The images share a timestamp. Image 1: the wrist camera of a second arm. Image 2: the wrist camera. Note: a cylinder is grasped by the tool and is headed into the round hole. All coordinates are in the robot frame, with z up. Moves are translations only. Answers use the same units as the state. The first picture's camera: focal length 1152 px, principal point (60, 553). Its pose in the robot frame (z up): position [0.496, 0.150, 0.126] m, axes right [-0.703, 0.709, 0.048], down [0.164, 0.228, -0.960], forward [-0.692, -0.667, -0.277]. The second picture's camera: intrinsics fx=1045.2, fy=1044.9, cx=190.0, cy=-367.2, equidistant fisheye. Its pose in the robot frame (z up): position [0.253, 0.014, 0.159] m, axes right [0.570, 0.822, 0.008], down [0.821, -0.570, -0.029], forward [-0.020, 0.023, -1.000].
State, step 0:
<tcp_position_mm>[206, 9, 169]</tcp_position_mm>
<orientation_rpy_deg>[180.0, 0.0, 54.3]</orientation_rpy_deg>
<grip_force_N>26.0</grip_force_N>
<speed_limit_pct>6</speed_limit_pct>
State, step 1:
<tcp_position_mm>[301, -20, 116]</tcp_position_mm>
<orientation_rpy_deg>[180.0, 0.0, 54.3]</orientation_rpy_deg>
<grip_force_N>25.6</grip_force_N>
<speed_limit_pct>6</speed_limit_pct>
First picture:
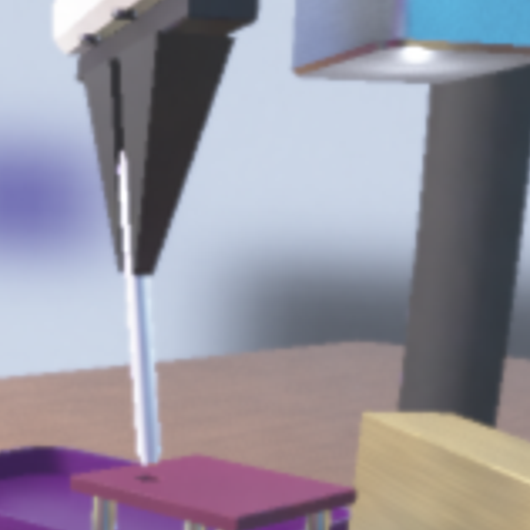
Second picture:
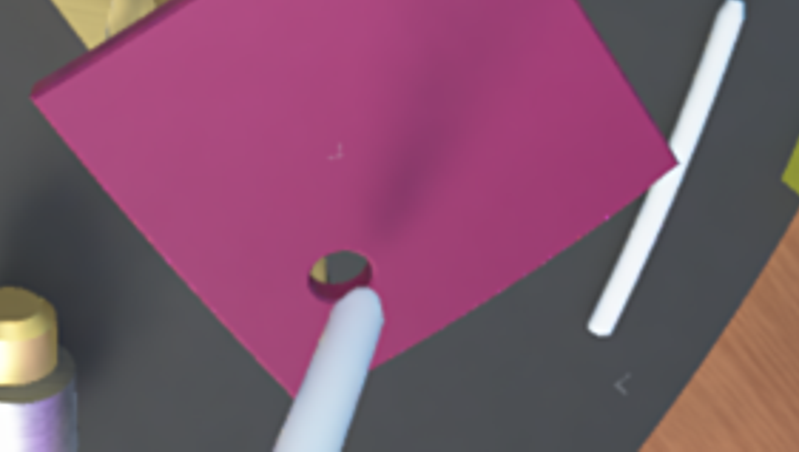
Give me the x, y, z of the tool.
[301, -20, 116]
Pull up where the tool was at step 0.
[206, 9, 169]
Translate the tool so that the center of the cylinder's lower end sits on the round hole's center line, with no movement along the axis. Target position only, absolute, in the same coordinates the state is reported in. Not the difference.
[300, -21, 116]
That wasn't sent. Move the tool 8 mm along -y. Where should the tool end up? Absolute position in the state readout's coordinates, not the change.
[301, -28, 116]
